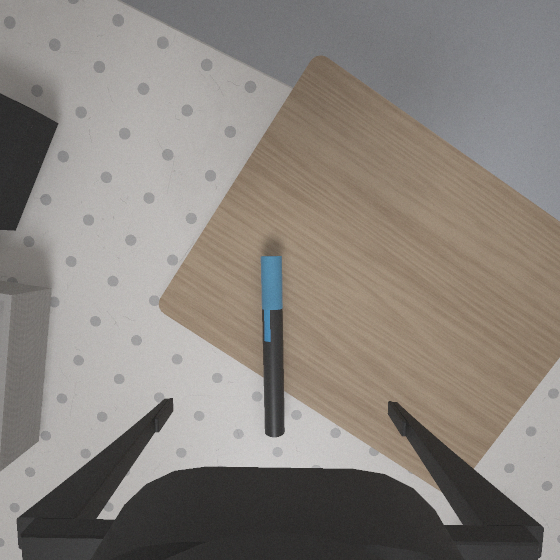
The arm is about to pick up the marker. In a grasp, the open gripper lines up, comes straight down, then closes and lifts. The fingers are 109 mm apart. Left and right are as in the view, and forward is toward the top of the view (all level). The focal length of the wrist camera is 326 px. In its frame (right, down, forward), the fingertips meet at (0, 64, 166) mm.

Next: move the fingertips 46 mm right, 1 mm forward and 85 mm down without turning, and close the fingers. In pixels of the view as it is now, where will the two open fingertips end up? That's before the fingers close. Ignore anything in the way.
(269, 350) and (411, 352)

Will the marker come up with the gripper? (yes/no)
no
